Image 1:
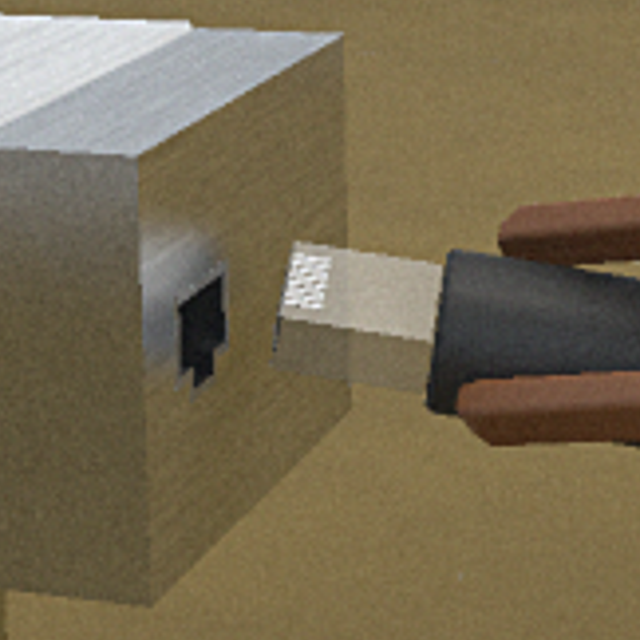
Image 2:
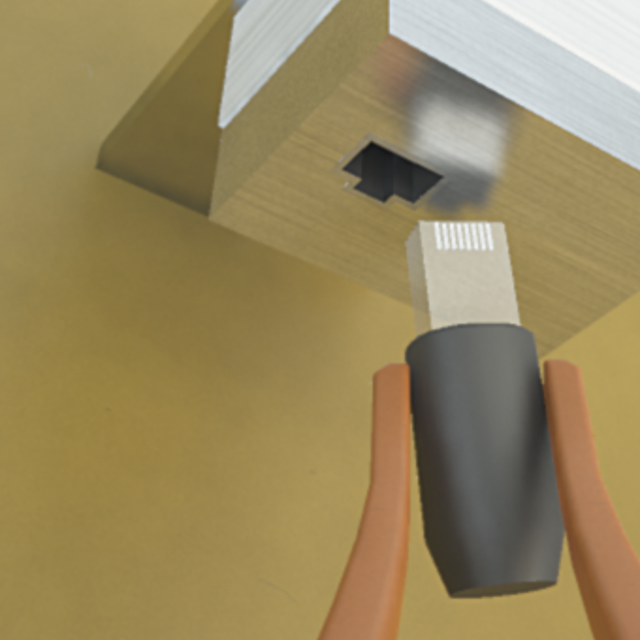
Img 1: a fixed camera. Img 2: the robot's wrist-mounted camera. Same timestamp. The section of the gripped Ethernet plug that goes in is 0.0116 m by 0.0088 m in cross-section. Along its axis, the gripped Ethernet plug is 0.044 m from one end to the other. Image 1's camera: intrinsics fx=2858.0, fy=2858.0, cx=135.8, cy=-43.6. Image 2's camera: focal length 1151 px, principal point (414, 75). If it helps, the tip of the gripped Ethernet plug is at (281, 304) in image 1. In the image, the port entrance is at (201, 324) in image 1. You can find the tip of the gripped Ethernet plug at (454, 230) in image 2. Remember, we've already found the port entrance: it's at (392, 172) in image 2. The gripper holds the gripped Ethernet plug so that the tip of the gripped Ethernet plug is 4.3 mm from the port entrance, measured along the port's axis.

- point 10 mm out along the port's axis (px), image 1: (302, 332)
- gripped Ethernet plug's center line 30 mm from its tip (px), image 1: (592, 354)
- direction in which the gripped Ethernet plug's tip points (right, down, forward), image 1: [-0.98, -0.15, 0.12]
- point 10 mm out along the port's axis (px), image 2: (392, 233)
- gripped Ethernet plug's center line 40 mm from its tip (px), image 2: (498, 553)
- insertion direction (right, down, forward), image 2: [-0.01, -0.69, 0.73]
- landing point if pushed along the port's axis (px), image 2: (452, 205)
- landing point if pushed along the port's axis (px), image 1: (239, 300)

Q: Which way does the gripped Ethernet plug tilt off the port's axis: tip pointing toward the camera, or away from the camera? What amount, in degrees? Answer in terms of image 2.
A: toward, 16°

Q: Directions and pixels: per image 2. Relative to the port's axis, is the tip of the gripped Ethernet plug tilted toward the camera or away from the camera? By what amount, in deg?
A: toward, 16°

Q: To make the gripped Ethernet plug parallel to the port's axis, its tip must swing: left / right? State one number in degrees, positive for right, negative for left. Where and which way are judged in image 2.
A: 5

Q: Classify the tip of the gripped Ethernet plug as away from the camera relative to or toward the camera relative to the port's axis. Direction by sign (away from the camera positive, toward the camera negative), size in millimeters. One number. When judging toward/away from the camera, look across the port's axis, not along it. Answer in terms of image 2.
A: 7.0

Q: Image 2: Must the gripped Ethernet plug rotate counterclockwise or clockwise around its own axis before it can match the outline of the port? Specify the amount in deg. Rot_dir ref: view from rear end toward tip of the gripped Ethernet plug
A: clockwise, 22°

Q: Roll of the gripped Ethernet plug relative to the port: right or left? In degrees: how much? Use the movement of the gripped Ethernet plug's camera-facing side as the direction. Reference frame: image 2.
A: left, 22°

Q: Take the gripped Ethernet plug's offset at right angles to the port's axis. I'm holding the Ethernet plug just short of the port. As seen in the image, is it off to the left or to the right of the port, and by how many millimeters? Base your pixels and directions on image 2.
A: To the right, 7.8 mm

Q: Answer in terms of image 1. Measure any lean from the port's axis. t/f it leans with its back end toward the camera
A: false

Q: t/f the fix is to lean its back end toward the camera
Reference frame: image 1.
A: true

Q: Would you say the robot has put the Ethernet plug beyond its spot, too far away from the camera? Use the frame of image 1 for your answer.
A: Yes

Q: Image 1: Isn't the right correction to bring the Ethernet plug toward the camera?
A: Yes
